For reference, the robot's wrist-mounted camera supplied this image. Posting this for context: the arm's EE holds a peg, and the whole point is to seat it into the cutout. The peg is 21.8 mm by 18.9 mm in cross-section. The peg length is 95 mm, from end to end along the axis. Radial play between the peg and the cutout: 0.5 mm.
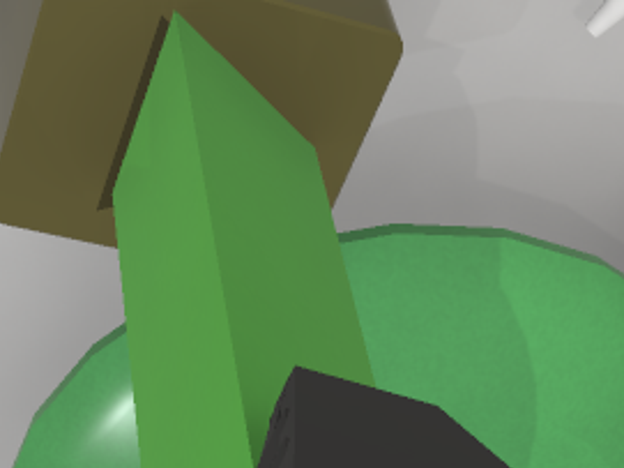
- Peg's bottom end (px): [201, 120]
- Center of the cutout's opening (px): [190, 132]
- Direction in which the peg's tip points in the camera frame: [-0.12, -0.73, 0.67]
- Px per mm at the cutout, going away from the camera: 8.4
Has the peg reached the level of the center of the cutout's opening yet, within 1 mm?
Yes
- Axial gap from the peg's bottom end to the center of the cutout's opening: 0 mm
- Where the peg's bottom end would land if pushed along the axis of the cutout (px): [200, 119]
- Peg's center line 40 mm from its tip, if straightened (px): [246, 379]
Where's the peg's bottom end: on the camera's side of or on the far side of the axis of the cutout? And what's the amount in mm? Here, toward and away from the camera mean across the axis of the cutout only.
Camera's side, 1 mm
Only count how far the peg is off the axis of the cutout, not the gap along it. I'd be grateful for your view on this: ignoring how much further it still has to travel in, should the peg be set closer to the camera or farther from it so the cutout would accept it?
farther
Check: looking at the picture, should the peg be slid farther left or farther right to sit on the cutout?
Farther left
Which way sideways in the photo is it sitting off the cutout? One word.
right
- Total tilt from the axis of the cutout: 0 degrees
